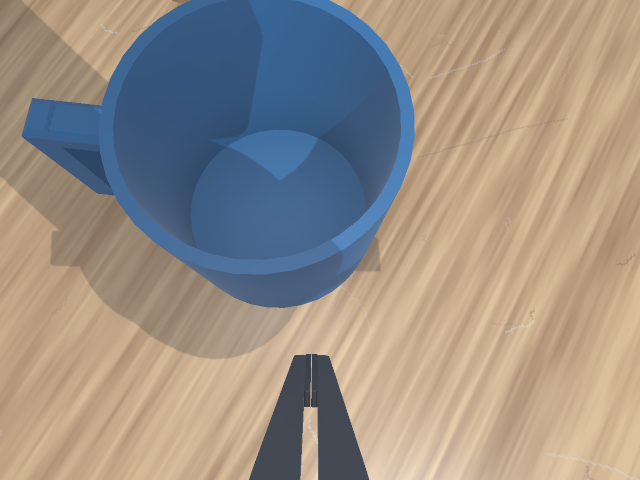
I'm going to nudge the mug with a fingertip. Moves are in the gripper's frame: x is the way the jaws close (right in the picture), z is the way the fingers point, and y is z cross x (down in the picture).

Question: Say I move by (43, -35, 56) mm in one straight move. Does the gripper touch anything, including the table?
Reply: No

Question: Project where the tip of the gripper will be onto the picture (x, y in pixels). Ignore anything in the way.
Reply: (422, 221)

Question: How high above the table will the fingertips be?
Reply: 12 mm
